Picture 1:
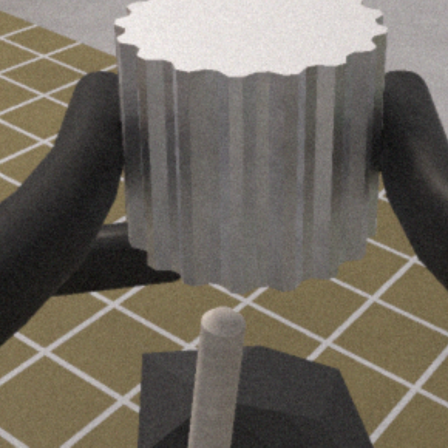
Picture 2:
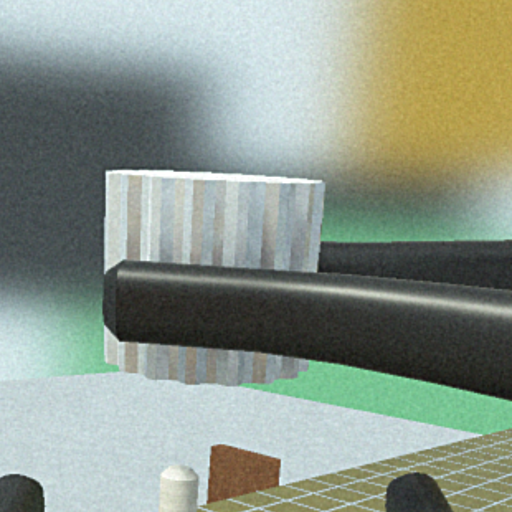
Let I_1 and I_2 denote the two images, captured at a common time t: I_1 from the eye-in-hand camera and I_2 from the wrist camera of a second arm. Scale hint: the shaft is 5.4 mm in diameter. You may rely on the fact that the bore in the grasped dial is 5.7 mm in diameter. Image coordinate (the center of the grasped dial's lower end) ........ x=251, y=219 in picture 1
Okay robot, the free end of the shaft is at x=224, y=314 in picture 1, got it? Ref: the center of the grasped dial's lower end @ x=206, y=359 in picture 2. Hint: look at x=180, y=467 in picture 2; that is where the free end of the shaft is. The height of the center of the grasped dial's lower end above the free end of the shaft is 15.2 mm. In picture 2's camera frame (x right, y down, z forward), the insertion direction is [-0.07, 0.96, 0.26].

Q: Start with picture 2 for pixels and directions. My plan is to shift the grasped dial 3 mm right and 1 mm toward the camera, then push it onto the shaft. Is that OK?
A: Not yet. That move goes the wrong way. Tilt the grasped dial's upper end 6 deg away from the camera, pivoting on its lower end. Shift the grasped dial 3 mm left and 1 mm toward the camera. Then slide it straight on.
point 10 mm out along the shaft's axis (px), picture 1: x=232, y=244
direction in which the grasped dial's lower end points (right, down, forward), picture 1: [0.01, 0.91, 0.41]
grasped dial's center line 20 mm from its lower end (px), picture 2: x=213, y=207
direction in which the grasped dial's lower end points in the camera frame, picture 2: [-0.05, 0.93, 0.36]
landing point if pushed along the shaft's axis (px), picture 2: x=198, y=466
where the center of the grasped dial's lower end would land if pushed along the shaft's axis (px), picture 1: x=237, y=327
